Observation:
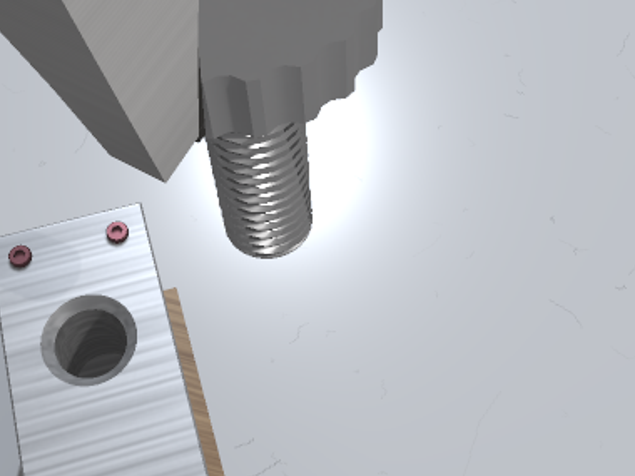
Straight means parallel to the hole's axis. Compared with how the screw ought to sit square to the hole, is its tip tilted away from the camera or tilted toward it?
Toward it

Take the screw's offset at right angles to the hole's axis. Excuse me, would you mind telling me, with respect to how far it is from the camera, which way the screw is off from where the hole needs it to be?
Too near the camera

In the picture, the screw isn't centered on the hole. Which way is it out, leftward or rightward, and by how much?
Rightward, 29.5 mm

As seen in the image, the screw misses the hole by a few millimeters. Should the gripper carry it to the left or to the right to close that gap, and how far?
To the left, 29.5 mm

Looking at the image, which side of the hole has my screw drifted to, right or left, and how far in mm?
Right, 29.5 mm

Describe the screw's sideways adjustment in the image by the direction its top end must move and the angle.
Right, 3.6°

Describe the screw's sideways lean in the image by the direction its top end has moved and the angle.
Left, 3.6°
